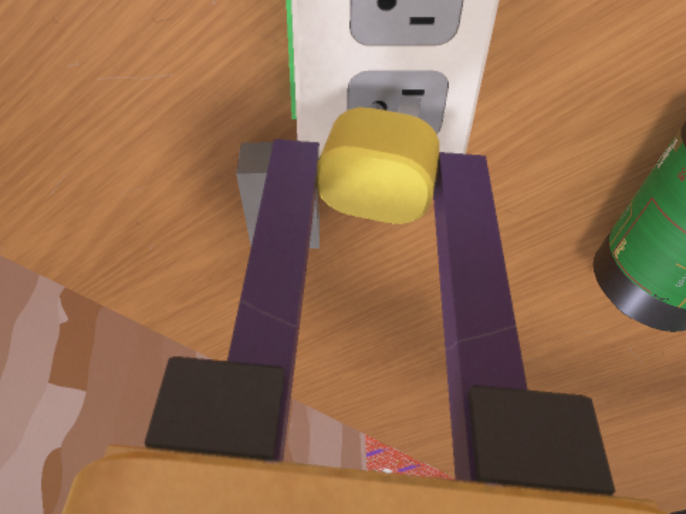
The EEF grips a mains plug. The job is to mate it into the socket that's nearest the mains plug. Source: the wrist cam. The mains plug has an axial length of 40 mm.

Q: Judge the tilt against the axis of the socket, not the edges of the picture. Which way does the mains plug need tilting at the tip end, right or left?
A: Left
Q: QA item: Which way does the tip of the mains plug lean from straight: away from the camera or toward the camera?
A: The tip leans 9° away from the camera.
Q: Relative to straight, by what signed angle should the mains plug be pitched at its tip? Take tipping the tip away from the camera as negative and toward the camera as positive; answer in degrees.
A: +9°
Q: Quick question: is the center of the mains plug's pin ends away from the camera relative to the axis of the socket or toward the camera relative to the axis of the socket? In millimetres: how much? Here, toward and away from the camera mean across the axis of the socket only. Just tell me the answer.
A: toward, 2.0 mm
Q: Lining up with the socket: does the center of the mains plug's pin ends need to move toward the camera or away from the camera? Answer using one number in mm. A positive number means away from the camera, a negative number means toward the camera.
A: 2.0
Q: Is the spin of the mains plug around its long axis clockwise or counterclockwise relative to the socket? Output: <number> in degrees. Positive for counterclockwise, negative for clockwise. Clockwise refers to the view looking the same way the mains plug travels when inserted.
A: -2
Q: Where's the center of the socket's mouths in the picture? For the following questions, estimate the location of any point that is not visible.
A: [396, 107]
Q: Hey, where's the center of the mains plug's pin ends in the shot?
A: [393, 111]
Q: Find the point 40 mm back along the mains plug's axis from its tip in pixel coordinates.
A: [371, 189]
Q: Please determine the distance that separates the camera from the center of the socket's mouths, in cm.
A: 20.3 cm
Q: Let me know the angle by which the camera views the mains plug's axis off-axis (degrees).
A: 34 degrees
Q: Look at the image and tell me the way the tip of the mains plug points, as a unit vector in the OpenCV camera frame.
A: [0.25, -0.57, 0.79]
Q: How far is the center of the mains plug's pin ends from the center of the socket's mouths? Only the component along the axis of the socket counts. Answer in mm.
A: 4.2 mm
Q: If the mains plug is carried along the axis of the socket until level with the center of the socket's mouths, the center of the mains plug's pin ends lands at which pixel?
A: [392, 103]
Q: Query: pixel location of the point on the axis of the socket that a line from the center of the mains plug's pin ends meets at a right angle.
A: [397, 115]
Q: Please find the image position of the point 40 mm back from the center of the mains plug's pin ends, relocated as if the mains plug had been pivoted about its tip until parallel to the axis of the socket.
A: [406, 202]
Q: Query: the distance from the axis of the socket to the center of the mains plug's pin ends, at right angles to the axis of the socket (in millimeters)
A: 2.2 mm
